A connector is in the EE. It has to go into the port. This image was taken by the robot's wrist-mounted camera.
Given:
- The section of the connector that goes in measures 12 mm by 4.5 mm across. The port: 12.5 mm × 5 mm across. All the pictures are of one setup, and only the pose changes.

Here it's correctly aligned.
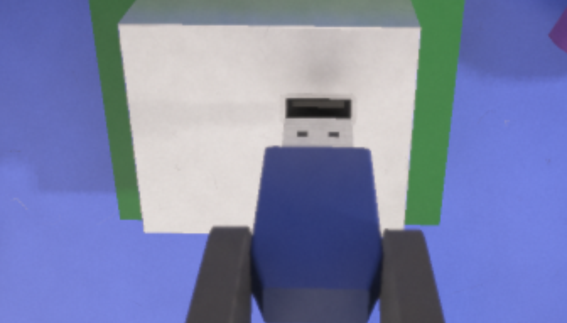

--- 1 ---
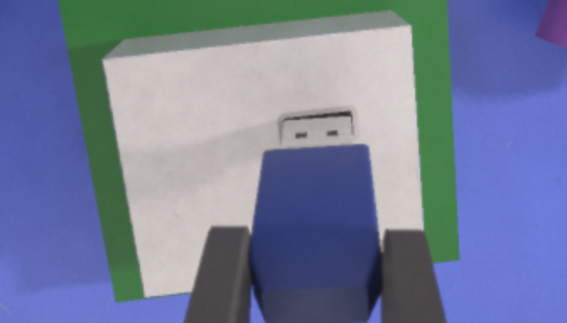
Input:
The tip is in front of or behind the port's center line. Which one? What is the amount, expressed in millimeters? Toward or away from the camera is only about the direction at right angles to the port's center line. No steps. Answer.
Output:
0 mm
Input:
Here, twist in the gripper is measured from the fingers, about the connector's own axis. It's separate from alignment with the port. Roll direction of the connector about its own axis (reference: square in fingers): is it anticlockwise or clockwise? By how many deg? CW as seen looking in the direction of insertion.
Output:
5° anticlockwise
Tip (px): (318, 128)
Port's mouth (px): (318, 127)
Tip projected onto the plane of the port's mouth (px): (317, 126)
